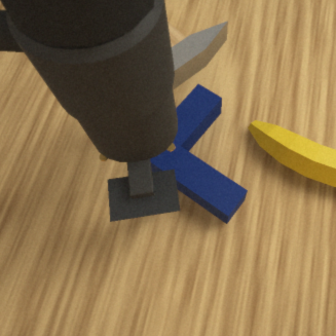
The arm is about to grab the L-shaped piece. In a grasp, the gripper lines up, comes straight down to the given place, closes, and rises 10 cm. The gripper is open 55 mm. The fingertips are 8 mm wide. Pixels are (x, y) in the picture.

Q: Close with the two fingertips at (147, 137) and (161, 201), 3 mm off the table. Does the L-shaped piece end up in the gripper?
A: No
